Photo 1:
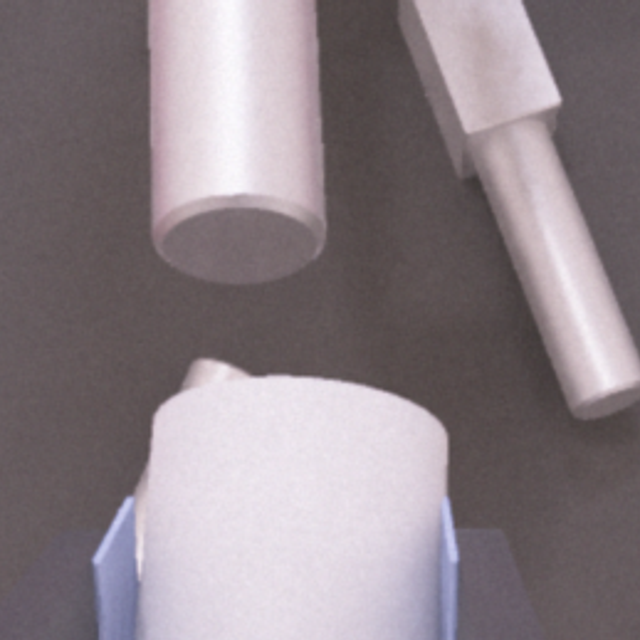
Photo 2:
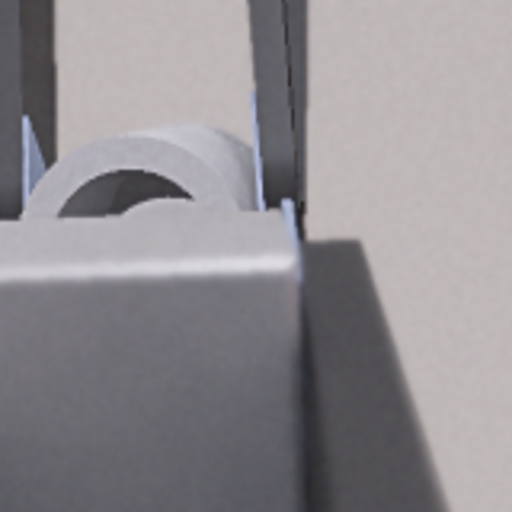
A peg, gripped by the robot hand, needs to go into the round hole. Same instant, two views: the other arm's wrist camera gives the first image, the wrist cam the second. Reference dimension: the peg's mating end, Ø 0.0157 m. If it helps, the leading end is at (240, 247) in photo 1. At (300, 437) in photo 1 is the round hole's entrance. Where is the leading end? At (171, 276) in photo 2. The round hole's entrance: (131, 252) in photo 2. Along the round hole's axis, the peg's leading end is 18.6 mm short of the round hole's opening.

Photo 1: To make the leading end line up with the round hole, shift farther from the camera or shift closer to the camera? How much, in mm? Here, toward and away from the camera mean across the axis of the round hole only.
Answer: 2.1 mm closer
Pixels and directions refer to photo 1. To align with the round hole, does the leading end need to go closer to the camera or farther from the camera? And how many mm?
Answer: 2.1 mm closer
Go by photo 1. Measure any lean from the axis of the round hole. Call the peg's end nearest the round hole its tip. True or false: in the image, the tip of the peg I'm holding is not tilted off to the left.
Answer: True
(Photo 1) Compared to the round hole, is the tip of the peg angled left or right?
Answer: Right.
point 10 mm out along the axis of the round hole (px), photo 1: (307, 330)
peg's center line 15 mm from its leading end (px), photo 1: (235, 102)
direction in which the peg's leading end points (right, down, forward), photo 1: [0.05, 0.96, -0.28]
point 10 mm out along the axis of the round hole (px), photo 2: (116, 260)
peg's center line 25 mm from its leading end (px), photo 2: (162, 304)
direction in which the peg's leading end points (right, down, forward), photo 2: [-0.02, -0.12, 0.99]
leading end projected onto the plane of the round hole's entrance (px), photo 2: (194, 259)
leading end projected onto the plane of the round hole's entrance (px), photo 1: (225, 440)
